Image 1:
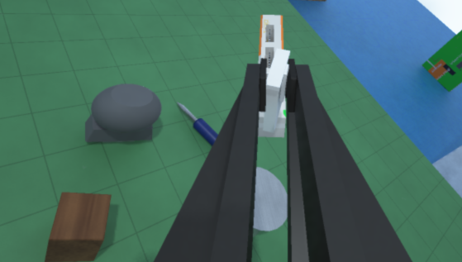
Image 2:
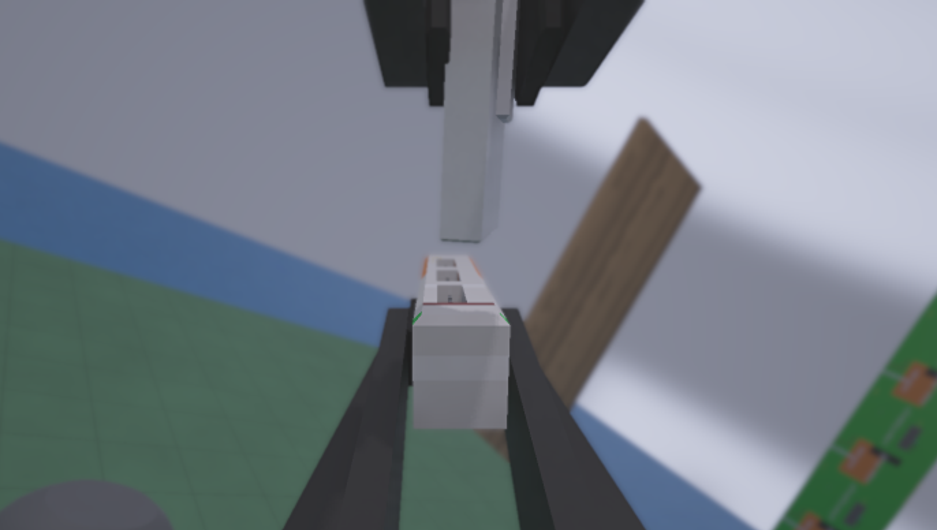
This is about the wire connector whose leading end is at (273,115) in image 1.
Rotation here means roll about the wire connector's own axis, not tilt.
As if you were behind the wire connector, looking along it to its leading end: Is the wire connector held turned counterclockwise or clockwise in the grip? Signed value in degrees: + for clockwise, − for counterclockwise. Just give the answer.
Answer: 13

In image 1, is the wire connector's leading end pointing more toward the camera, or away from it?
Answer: Away

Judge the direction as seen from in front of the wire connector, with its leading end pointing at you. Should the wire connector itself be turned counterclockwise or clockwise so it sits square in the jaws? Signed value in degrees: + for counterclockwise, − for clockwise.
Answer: -13

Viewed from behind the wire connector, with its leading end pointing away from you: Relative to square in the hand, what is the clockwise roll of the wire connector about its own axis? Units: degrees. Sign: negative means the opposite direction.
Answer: 13
